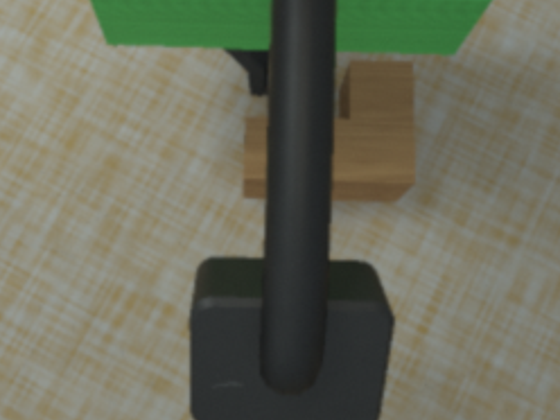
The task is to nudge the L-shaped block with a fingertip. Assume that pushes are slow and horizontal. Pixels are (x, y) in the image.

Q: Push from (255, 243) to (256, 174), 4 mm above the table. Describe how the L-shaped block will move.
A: It slides, and turns clockwise by about 20° (seen from above).
